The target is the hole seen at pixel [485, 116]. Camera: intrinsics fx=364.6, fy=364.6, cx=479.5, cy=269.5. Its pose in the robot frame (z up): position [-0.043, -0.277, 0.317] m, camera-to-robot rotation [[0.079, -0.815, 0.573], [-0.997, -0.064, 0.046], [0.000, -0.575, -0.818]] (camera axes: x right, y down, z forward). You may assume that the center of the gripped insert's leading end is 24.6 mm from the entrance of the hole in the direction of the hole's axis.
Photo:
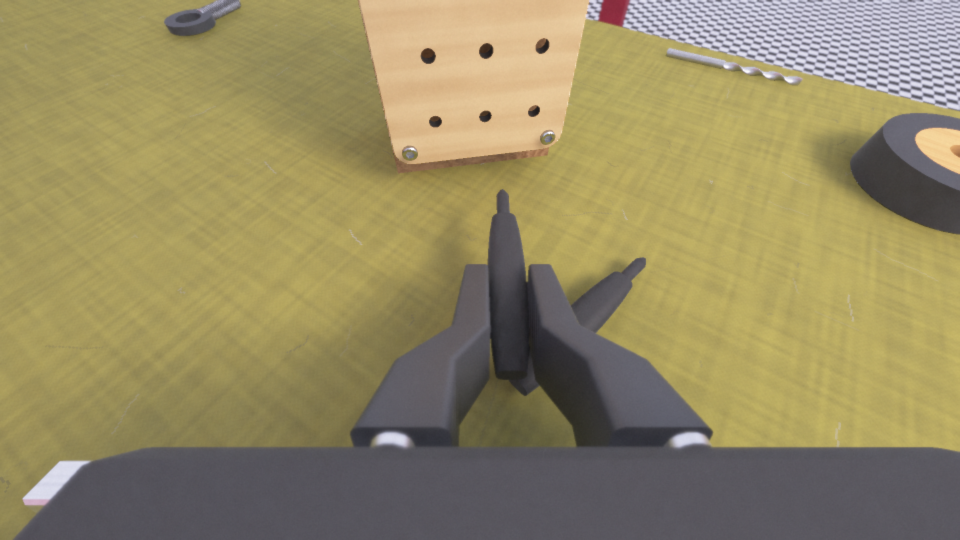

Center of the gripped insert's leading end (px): (502,191)
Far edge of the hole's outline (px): (487,121)
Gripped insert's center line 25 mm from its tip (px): (505,255)
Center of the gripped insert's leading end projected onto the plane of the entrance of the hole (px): (486,143)
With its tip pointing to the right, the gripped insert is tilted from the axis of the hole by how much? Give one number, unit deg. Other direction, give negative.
+10
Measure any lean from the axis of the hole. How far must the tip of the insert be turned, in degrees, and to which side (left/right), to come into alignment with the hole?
10 degrees, left
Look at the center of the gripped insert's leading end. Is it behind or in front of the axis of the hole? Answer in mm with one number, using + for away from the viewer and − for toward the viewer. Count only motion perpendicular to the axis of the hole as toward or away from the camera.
+10
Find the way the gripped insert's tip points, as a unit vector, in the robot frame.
[1.00, 0.08, 0.00]
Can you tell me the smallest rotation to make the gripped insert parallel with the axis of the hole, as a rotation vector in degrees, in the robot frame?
[0, 0, 11]
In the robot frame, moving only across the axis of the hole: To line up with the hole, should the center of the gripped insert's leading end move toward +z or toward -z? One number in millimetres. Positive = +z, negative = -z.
+10
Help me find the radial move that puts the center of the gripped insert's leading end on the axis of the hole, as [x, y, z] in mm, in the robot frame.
[-0.2, 0.6, 10.2]
